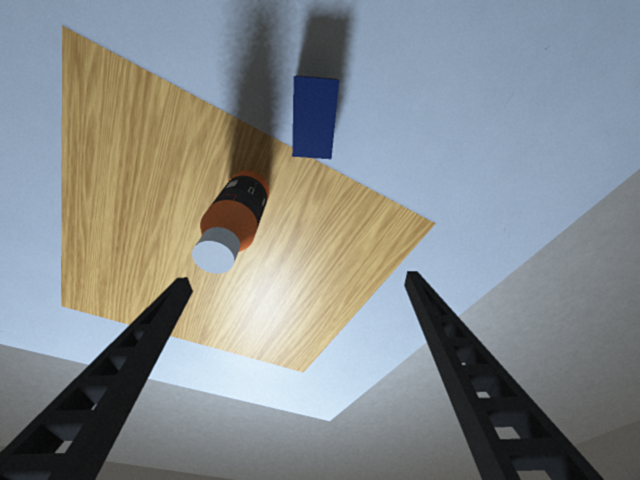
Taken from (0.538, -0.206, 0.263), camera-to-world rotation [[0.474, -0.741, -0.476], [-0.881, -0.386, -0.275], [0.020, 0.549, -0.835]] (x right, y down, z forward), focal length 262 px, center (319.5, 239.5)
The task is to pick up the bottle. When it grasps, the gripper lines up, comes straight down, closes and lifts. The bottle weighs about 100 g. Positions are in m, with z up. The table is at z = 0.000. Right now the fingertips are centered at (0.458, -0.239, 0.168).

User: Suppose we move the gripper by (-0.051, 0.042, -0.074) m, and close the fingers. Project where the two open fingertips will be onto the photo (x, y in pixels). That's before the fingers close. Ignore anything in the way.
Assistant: (157, 242) and (292, 239)

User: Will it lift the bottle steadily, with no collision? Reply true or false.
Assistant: true

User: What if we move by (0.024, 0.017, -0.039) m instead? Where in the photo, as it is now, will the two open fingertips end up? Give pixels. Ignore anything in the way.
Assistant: (198, 195) and (388, 190)

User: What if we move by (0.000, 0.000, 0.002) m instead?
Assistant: (188, 287) and (407, 281)

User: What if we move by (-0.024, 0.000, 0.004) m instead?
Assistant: (176, 321) and (378, 315)

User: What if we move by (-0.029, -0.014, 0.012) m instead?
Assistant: (195, 346) and (397, 340)
